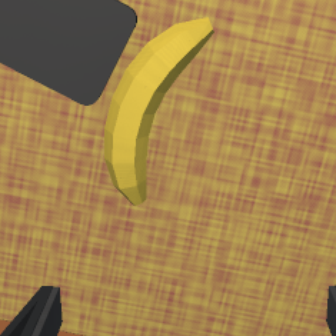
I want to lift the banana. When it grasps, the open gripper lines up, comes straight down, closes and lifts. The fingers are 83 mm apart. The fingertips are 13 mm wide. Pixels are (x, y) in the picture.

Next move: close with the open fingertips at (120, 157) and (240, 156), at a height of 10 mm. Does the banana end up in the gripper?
No.
